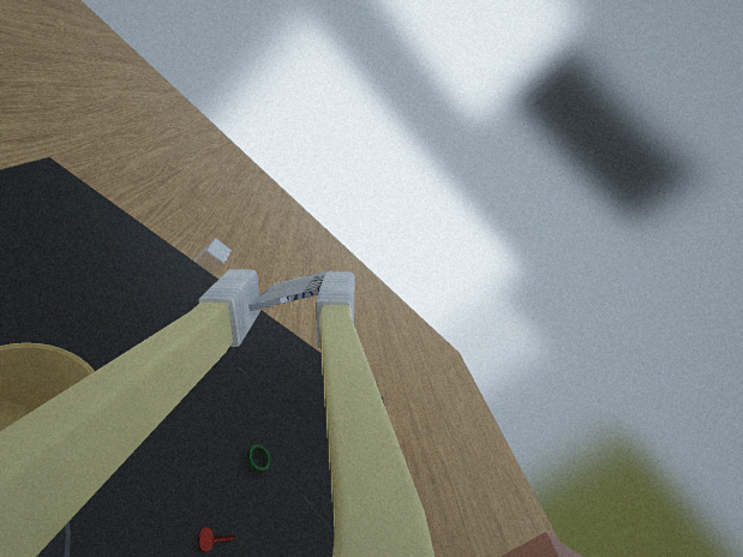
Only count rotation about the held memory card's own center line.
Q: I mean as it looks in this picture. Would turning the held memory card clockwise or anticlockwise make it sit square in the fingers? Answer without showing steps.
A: Clockwise
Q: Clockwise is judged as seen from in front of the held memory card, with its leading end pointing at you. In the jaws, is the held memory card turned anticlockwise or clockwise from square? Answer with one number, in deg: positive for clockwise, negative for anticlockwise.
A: 15
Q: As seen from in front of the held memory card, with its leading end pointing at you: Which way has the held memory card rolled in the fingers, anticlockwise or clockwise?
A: Clockwise
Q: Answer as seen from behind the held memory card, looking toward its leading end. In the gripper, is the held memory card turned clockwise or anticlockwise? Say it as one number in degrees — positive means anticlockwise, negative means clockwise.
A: 15
